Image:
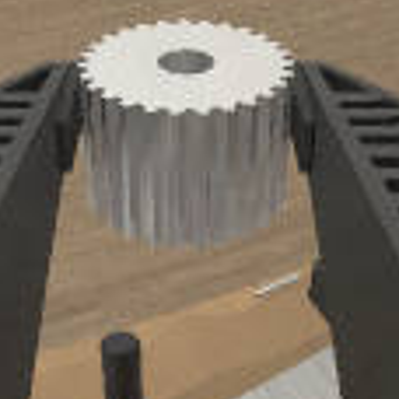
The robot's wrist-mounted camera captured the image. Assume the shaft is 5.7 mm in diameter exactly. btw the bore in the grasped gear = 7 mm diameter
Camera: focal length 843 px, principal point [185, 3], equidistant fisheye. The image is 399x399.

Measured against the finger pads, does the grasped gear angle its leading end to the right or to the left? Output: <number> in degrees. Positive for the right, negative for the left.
0
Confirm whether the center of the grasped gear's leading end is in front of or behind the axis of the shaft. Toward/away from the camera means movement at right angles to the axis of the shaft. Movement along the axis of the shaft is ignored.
Behind
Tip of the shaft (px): [120, 341]
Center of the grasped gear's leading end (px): [186, 188]
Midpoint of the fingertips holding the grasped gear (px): [185, 85]
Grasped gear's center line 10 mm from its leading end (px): [186, 122]
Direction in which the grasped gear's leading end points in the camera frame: [0.00, 0.93, 0.37]
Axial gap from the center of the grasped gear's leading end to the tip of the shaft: 22.9 mm
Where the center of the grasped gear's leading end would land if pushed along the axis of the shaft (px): [185, 317]
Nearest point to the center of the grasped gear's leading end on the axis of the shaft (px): [112, 211]
